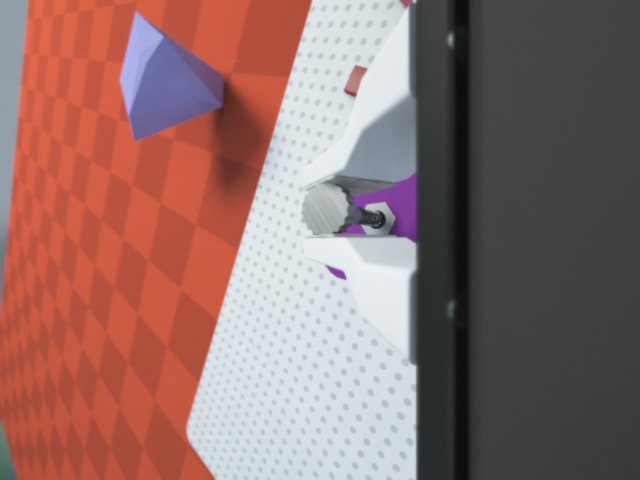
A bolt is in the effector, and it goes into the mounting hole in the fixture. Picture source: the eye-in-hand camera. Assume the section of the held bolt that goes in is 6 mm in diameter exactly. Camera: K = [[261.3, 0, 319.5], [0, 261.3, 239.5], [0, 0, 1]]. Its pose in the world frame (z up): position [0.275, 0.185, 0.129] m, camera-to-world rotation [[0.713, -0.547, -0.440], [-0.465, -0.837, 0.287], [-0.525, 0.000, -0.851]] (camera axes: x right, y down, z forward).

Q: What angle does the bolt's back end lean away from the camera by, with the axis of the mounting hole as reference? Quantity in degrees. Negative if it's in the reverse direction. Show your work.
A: If it were straight, the bolt would be seen about 20° from end-on
It's seen about 20° from end-on
Its back end leans 20 - 20 = 0°
Answer: 0
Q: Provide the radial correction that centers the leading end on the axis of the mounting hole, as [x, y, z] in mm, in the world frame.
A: [-0.2, 0.0, 0.0]
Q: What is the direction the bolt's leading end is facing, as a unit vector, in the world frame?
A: [0.00, 0.00, -1.00]
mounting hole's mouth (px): (376, 219)
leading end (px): (374, 219)
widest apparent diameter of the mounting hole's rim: 19 px
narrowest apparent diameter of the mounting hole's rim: 18 px
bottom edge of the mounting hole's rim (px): (374, 229)
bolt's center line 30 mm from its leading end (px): (338, 212)
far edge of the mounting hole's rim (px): (368, 218)
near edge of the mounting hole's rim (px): (385, 221)
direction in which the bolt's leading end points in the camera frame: [0.53, 0.00, 0.85]
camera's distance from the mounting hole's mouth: 10.6 cm
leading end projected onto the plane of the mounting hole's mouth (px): (376, 219)
